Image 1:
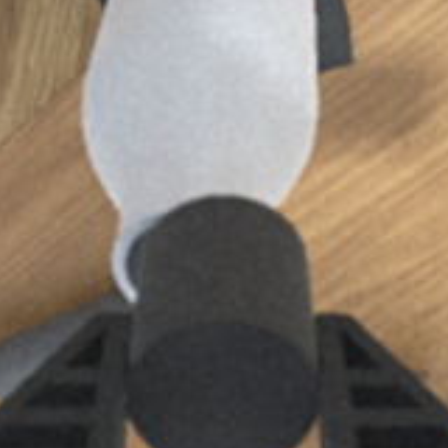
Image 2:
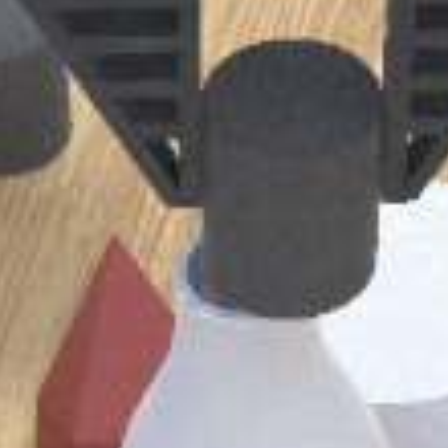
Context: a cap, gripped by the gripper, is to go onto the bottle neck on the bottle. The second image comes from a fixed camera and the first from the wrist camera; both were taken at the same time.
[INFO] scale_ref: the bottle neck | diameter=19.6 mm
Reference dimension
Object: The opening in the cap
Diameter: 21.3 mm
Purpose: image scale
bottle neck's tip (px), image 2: [244, 268]
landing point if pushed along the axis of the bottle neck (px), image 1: [223, 264]
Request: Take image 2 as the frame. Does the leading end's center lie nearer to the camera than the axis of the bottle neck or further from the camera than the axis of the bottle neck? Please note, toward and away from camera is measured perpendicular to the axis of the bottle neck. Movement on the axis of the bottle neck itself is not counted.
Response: further
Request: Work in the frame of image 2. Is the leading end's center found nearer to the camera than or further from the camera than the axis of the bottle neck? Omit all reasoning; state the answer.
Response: further
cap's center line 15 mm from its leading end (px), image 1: [223, 329]
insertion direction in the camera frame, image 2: [-0.06, 0.76, 0.64]
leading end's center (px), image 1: [223, 267]
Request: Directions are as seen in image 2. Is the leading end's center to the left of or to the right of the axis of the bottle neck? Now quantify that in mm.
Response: 6.2 mm right
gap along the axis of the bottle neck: 0.7 mm
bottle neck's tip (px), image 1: [180, 268]
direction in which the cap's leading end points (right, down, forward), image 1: [0.00, -0.61, 0.79]
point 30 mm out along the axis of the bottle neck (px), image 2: [237, 113]
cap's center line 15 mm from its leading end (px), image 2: [291, 179]
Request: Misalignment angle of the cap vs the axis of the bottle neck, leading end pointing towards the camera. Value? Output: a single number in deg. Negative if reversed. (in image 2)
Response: 1
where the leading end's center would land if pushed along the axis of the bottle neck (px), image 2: [289, 261]
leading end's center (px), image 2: [289, 258]
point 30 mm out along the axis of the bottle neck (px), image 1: [163, 405]
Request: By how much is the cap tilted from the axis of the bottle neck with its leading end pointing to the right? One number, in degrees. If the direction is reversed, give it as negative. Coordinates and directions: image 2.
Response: -2
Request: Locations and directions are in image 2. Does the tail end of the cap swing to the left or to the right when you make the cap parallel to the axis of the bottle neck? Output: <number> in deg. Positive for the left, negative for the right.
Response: 2
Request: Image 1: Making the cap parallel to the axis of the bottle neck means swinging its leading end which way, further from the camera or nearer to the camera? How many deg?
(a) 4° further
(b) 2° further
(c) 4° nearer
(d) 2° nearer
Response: d
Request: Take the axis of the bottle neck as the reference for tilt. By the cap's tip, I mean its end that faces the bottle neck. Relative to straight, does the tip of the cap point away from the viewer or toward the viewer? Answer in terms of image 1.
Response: away
